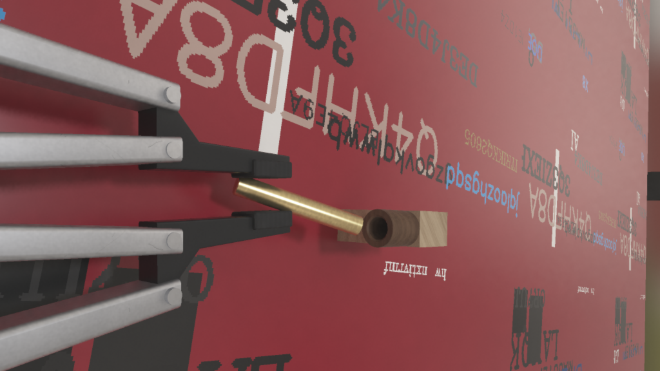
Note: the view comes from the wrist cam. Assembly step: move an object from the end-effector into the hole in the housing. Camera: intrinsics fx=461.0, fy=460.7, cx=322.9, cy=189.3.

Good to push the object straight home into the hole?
Not yet. Tilt the object's tail end 17° toward the bottom of the picture and 25° nearer to the camera, pivoting on its tip. Shift the object 0.8 mm toward the bottom of the picture and 0.8 mm nearer to the camera. Then push it straight in.
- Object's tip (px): (358, 226)
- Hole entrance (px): (377, 228)
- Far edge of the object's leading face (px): (354, 227)
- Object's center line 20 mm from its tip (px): (312, 210)
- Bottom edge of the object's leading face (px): (356, 235)
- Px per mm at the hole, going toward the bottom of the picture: 2.5
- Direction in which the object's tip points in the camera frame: [0.89, 0.32, 0.33]
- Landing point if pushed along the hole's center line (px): (375, 226)
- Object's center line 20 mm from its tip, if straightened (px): (322, 225)
